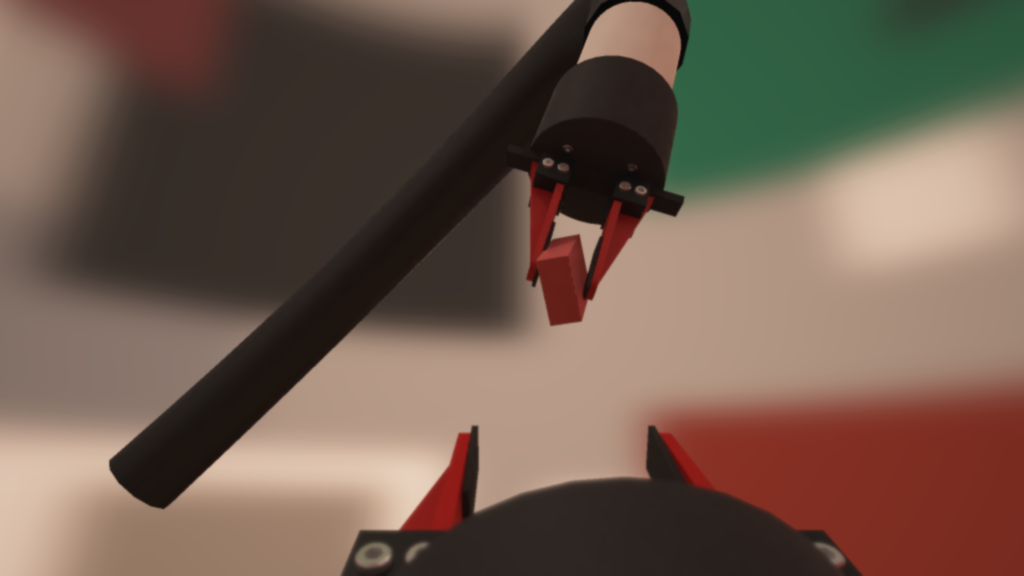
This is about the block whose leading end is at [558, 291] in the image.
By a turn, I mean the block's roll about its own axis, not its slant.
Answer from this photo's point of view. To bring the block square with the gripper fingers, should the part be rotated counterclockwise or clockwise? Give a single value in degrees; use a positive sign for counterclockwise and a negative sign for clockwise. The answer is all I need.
-29
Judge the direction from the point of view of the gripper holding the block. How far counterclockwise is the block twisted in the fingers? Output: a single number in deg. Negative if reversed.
-29
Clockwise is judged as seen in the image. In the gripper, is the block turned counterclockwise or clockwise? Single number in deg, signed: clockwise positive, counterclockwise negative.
-29
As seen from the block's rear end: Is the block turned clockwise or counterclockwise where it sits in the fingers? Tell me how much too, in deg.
clockwise, 29 deg
